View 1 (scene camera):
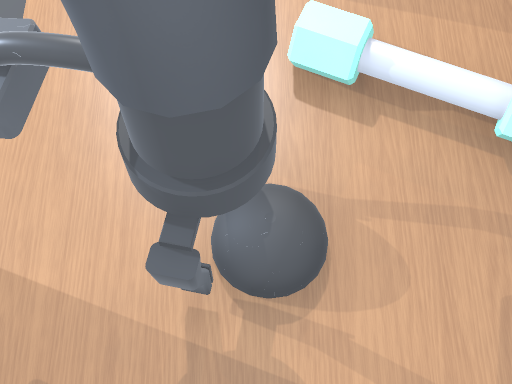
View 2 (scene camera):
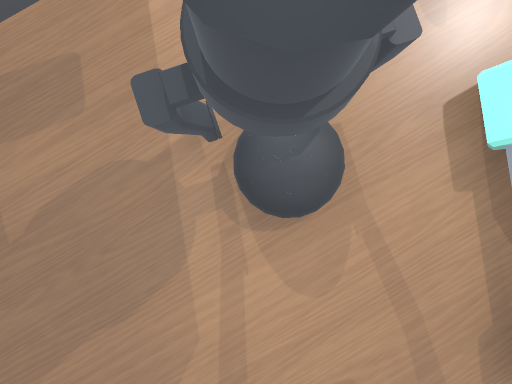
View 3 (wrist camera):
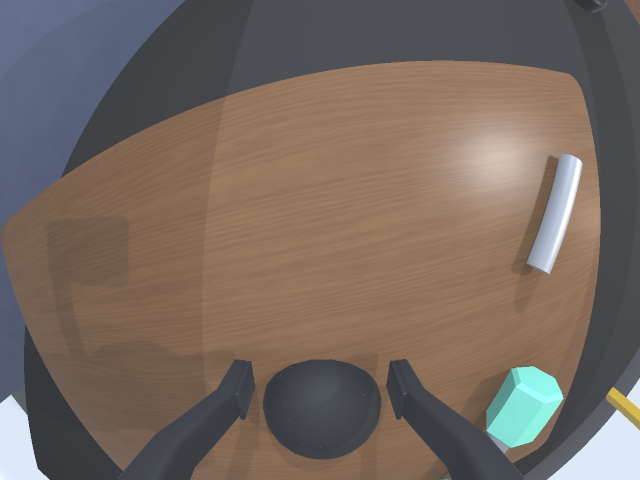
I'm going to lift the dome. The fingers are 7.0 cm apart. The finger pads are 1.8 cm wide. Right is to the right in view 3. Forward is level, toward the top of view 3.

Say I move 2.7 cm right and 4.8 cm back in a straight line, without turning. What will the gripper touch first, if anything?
The dome
